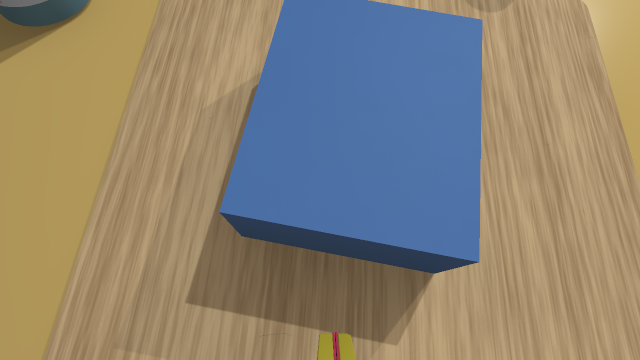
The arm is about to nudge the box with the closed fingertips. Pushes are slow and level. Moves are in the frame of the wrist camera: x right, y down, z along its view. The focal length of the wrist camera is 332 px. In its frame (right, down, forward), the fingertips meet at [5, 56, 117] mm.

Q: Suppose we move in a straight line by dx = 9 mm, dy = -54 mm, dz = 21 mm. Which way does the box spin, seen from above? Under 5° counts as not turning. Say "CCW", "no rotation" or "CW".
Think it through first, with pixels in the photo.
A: The push goes from [334, 339] to [353, 185].
In the photo, it goes mostly up.
The center of mass is at [360, 129]. Projected to the push's height, it's at [366, 109].
The push's line passes through the center of mass.
Pushing up, through the center of mass, slides it with almost no turn.
Answer: no rotation
